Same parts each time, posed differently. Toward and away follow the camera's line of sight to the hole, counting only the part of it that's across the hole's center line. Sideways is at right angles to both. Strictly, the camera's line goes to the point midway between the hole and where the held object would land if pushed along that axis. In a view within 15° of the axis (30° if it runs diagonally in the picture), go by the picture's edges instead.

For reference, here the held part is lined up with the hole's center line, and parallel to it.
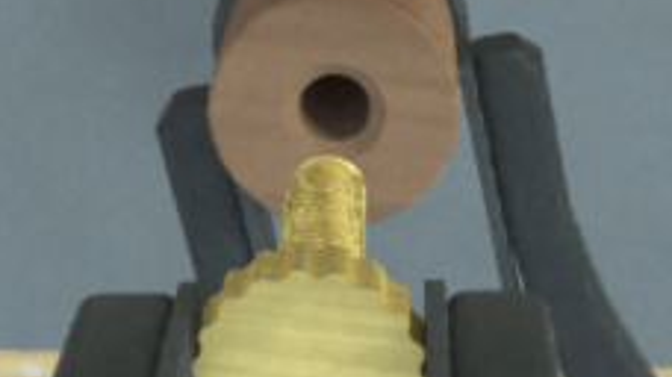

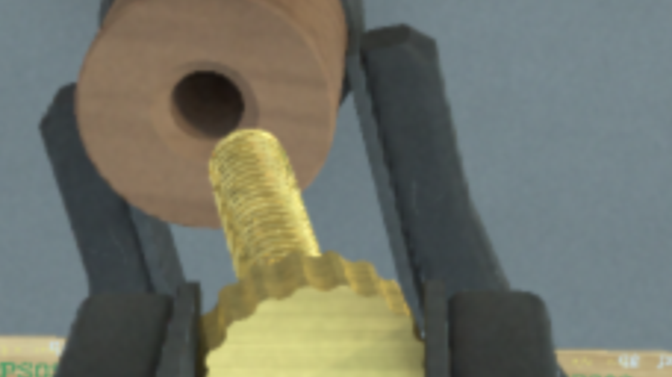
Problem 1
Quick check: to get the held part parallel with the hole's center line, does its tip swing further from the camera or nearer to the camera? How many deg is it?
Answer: 1° further
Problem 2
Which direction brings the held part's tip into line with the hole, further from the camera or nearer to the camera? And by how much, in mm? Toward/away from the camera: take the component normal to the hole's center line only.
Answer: 2 mm further
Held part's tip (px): (247, 162)
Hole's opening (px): (204, 111)
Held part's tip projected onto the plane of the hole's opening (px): (261, 107)
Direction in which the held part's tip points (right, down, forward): [-0.18, -0.40, 0.90]
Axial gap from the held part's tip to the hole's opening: 11 mm

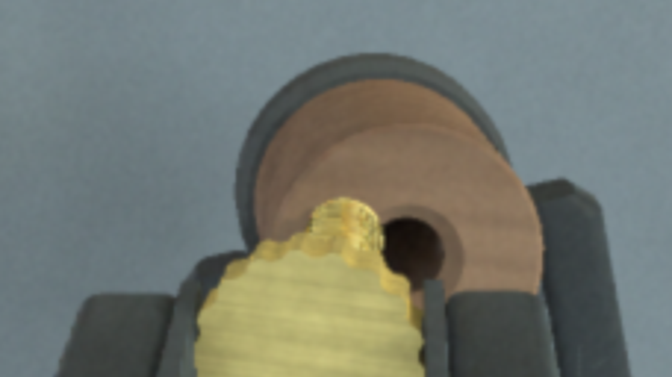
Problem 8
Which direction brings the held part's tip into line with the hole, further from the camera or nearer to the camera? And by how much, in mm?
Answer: 4 mm further
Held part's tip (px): (344, 234)
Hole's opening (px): (407, 260)
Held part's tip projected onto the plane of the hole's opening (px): (343, 232)
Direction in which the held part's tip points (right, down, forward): [0.09, -0.15, 0.98]
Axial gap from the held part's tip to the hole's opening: 1 mm

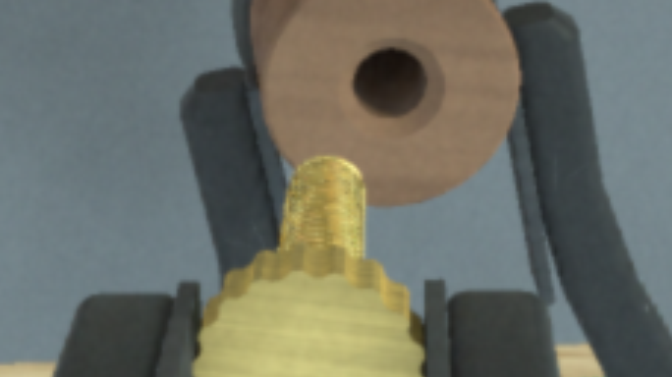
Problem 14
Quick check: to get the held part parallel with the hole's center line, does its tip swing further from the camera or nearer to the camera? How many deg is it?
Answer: 2° nearer
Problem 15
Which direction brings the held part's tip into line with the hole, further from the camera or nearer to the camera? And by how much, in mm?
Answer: 2 mm nearer
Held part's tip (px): (326, 190)
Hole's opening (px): (391, 88)
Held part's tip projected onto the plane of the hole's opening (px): (313, 132)
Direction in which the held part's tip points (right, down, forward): [0.04, -0.30, 0.95]
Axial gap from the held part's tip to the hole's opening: 12 mm

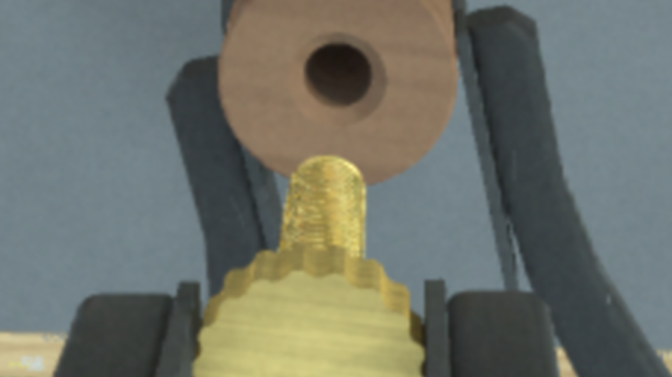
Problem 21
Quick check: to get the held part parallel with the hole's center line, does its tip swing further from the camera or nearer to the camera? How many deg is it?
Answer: 0°
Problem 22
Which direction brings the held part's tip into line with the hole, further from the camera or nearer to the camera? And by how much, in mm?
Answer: 0 mm
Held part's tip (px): (326, 190)
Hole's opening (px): (337, 80)
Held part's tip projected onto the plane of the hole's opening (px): (337, 79)
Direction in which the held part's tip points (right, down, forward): [0.04, -0.30, 0.95]
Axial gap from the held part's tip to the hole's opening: 25 mm

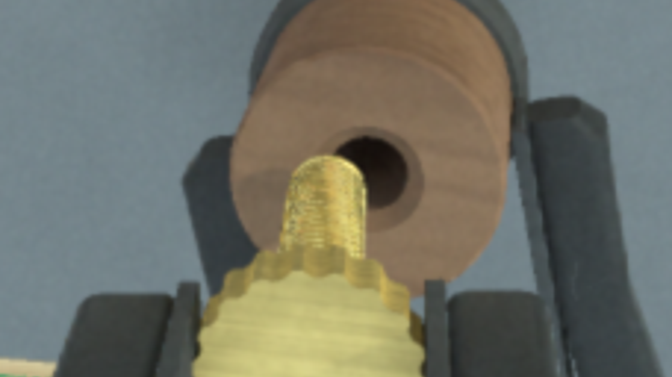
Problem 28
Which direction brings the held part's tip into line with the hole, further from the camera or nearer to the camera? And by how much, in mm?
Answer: 1 mm nearer
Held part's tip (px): (326, 190)
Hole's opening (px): (366, 180)
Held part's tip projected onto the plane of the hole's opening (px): (329, 179)
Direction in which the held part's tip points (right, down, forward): [0.04, -0.30, 0.95]
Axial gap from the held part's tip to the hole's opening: 2 mm
